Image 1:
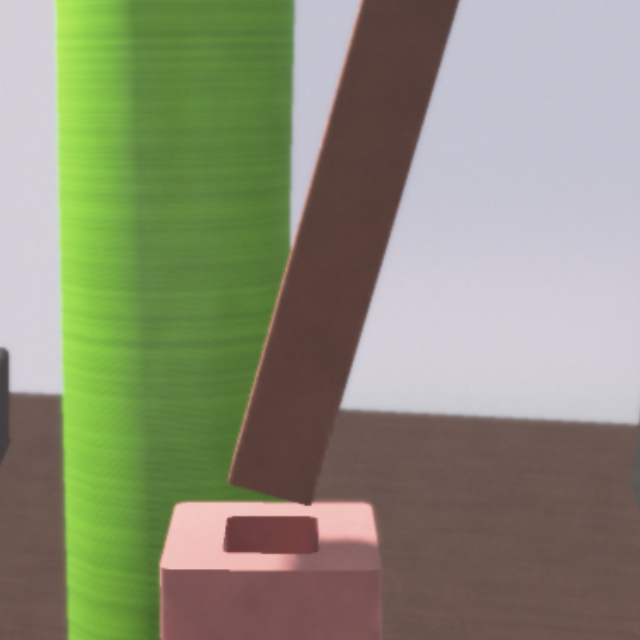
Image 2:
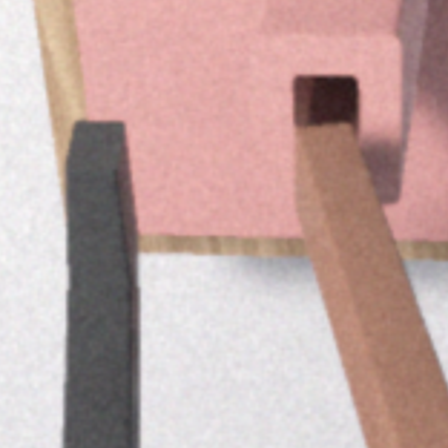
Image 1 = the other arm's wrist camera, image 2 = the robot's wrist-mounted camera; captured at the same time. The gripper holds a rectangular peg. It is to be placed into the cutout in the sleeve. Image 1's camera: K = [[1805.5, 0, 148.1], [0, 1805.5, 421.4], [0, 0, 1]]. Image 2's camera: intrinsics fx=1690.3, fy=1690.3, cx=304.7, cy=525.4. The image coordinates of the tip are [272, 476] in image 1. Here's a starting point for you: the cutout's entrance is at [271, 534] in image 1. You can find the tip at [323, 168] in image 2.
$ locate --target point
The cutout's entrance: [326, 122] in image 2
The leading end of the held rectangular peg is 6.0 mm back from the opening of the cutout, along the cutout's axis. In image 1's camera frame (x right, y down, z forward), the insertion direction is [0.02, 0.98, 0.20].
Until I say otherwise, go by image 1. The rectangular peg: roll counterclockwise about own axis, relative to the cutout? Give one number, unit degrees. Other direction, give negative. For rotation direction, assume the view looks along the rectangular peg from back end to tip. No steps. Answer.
-2
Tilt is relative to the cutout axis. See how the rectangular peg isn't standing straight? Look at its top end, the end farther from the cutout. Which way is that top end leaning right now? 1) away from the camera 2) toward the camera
2
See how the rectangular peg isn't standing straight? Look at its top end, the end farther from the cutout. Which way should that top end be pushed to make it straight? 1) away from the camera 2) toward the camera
1
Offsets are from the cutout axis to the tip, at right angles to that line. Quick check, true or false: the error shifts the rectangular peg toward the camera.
True
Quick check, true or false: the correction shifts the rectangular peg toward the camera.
False
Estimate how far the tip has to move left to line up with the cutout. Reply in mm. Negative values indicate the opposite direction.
0.1
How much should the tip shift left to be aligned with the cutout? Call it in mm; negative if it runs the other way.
0.1
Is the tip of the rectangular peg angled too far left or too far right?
Too far left
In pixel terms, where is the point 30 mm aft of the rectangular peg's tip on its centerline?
[369, 137]
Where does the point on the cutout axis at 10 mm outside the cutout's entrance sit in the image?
[271, 423]
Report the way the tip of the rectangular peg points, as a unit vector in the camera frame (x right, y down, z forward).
[-0.25, 0.93, 0.27]
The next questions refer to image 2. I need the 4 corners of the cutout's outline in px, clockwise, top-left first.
[291, 74], [359, 75], [361, 169], [295, 168]
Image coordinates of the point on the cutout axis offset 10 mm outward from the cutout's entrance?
[318, 160]
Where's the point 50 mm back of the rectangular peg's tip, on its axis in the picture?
[407, 420]
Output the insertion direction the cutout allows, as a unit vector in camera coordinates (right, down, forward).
[0.11, -0.63, 0.76]
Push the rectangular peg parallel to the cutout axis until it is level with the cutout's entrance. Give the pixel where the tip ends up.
[328, 145]
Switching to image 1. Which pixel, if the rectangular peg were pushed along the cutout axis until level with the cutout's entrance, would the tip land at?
[272, 543]
